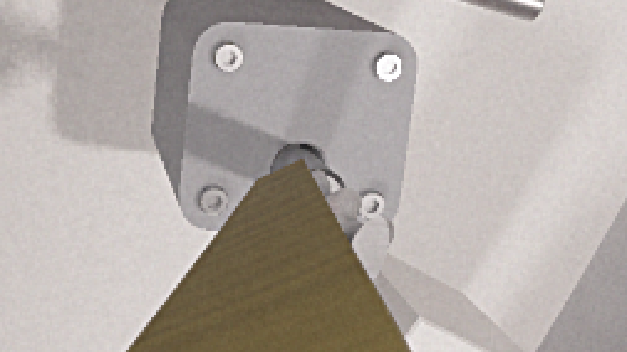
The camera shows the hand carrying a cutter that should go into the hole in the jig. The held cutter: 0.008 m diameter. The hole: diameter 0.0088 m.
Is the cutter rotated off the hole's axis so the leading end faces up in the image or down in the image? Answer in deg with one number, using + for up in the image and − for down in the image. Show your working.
Leading end at (295, 171)
50 mm back along its center line: (339, 223)
If it were straight, that would be at (400, 294)
The difference has a component of 73.1 px up in the image
At about 8.01 px/mm, that's 73.1 / 8.01 = 9.1 mm
Its back end leans asin(9.1 / 50) = 10° that way, so its leading end points down in the image
=> -10
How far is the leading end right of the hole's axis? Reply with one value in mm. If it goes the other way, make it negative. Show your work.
Leading end at (295, 171), hole at (299, 169)
Gap along the axis ≈ 0.9 mm
Pushed straight in, it lands at (294, 170)
Its miss has a component of 5.3 px left
Scale that way ≈ 6.01 px/mm
Offset = 5.3 / 6.01 = 0.9 mm
=> -0.9
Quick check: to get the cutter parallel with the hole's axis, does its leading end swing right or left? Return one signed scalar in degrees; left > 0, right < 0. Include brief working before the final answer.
Leading end at (295, 171)
50 mm back along its center line: (339, 223)
If it were straight, that would be at (400, 294)
The difference has a component of 60.2 px left
At about 8.46 px/mm, that's 60.2 / 8.46 = 7.1 mm
Its back end leans asin(7.1 / 50) = 8° that way, so its leading end points right
=> 8
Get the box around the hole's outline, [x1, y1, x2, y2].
[273, 144, 325, 195]
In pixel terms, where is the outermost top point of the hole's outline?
(299, 144)
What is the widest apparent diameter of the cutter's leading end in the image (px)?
39
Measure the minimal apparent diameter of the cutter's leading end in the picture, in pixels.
38
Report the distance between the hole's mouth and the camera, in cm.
16.3 cm
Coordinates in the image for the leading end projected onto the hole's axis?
(301, 171)
